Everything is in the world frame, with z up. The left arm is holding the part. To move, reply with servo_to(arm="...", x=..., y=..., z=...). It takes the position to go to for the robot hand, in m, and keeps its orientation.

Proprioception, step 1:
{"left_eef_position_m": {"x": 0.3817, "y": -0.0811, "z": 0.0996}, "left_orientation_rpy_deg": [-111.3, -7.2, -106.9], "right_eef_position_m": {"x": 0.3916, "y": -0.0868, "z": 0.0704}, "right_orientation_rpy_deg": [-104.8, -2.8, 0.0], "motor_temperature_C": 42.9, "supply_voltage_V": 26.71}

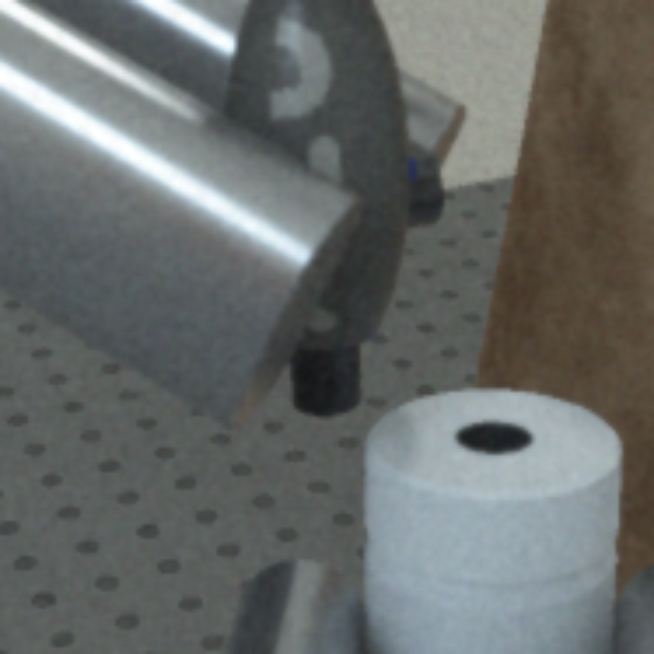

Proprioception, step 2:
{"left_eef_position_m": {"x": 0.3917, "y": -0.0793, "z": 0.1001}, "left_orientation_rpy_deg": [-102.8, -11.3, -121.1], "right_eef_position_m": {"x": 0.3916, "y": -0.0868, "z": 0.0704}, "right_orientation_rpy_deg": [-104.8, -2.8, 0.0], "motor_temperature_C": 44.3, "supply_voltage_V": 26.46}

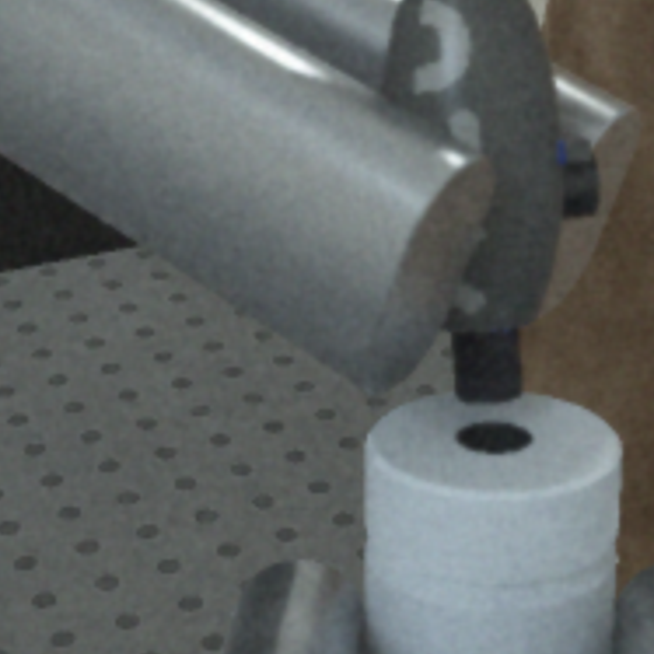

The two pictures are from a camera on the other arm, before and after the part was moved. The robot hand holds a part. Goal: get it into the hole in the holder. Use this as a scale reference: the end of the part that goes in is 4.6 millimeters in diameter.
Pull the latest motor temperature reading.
44.3 C
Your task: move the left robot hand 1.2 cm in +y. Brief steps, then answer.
Now at {"x": 0.3917, "y": -0.0793, "z": 0.1001}
Move by {"x": 0.0000, "y": 0.0120, "z": 0.0000}
x: 0.3917 + 0.0000 = 0.3917
y: -0.0793 + 0.0120 = -0.0673
z: 0.1001 + 0.0000 = 0.1001
Answer: servo_to(arm="left", x=0.3917, y=-0.0673, z=0.1001)
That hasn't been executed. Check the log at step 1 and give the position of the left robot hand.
{"x": 0.3817, "y": -0.0811, "z": 0.0996}
